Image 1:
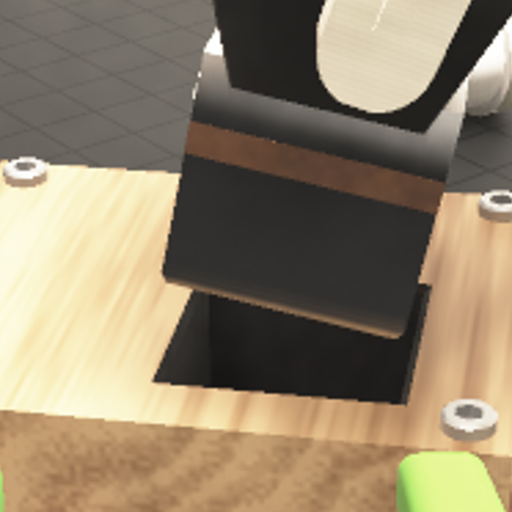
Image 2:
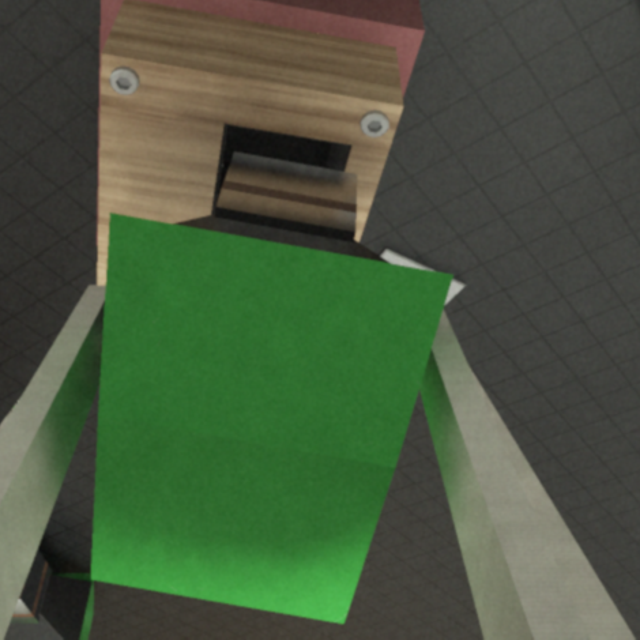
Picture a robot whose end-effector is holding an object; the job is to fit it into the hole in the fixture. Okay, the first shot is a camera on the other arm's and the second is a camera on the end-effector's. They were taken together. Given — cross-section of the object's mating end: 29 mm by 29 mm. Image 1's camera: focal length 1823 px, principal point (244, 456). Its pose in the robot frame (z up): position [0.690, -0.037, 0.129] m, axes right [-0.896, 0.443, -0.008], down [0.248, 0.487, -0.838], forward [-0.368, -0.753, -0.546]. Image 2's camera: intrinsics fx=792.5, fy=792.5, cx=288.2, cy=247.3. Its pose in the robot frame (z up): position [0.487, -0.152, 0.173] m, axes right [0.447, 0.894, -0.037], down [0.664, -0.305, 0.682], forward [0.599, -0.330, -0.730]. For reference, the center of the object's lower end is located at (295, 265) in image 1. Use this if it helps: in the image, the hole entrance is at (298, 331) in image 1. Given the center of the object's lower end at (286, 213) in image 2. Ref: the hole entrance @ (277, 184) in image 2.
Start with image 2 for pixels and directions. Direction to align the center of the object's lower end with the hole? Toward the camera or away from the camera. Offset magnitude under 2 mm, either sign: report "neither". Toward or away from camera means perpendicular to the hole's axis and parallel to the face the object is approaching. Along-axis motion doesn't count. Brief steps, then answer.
Image 2: leading end at (286, 213), hole at (277, 184)
Image 1: leading end at (295, 265), hole at (298, 331)
Let g be the gap along the axis, d the offset away from image 2's camera, and s the offset to the right in image 2
s ≈ 2.6 mm
In image 2 it looks 6.9 mm out along the axis: 0.62 g + 0.78 d - 0.01 s = 6.9
In image 1 it looks 8.1 mm out along the axis: 0.87 g + 0.02 d - 0.49 s = 8.1
Solving: g = 10.8 mm, d = 0.3 mm
So: neither

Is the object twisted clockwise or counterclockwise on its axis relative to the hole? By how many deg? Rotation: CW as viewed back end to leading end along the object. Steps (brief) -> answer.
Across its leading end, its midline runs from (230, 203) to (342, 223)
Matched to the hole, that would run from (231, 202) to (341, 225)
So it's rolled about 2° counterclockwise
So: counterclockwise, 2°

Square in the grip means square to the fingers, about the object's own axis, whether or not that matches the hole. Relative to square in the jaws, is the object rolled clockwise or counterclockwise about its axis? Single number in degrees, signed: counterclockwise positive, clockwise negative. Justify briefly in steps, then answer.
Across its leading end, its midline runs from (230, 203) to (342, 223)
Square in the fingers, that would run from (230, 211) to (343, 215)
So it's rolled about 9° clockwise
So: -9

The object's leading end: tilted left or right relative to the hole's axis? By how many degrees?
right, 3°

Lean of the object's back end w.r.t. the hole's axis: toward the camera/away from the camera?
toward

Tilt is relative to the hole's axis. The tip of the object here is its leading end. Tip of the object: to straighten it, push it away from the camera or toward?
Toward

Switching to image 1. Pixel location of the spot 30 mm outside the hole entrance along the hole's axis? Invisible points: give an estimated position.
(300, 109)

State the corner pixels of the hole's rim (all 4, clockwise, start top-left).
(208, 270), (424, 287), (399, 400), (161, 379)

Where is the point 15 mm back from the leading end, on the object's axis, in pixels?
(321, 151)

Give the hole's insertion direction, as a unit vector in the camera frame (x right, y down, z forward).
[0.01, 0.84, 0.55]

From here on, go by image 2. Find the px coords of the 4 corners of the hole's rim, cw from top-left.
(227, 127), (347, 147), (322, 235), (214, 218)

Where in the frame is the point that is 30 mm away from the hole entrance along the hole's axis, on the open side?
(271, 267)

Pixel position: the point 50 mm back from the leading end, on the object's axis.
(264, 340)

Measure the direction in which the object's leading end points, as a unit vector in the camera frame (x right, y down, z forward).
[0.08, -0.52, 0.85]

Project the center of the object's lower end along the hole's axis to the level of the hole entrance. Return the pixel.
(288, 186)

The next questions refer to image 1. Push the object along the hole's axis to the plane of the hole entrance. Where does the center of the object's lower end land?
(294, 341)

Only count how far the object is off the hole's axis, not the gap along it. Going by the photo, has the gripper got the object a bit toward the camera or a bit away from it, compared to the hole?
A bit toward the camera, 2.6 mm.

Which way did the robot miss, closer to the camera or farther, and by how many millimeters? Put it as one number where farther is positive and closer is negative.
-2.6 mm

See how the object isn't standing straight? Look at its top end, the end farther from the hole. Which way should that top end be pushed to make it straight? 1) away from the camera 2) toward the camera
2

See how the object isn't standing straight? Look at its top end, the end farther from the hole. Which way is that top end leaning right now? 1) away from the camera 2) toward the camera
1

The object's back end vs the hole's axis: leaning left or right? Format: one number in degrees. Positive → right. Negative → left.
12
